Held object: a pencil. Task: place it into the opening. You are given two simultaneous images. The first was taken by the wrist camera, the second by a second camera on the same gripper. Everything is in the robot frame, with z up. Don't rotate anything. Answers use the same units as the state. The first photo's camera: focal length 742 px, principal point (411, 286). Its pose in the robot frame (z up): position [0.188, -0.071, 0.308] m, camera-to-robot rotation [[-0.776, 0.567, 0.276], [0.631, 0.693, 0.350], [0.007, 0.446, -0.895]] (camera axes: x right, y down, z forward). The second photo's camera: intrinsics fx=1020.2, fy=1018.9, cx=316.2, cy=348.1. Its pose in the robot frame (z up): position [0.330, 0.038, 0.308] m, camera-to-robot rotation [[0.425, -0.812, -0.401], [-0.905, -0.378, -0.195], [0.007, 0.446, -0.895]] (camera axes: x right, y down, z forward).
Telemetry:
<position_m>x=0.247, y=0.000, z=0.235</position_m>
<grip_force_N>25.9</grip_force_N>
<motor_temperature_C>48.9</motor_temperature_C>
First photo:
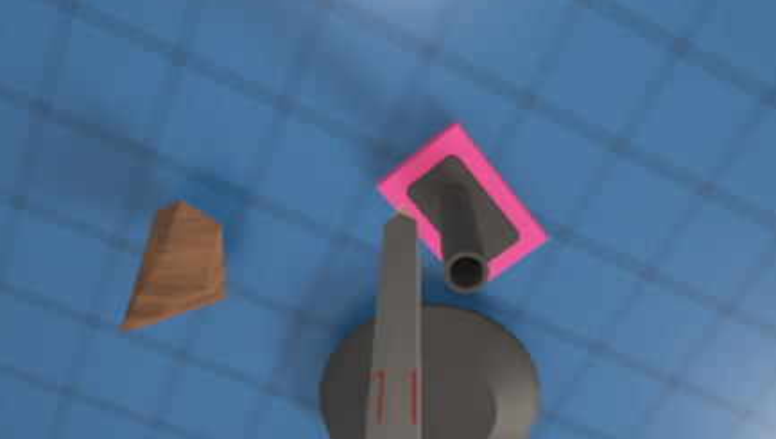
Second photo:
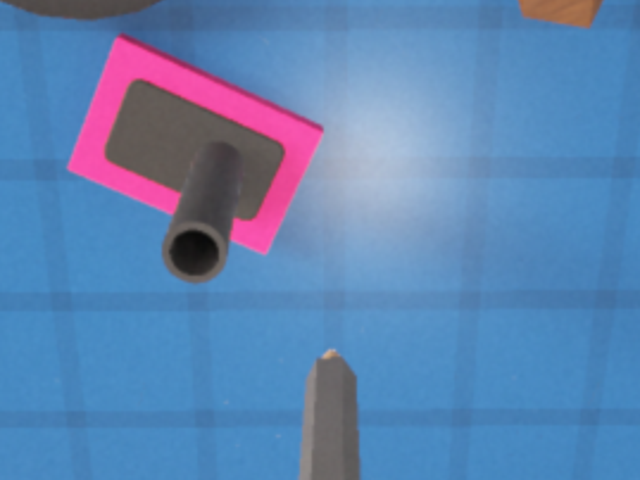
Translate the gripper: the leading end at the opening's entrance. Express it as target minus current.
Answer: x=0.002, y=0.037, z=-0.017

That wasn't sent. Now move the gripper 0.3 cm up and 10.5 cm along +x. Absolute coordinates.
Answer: x=0.352, y=0.000, z=0.238
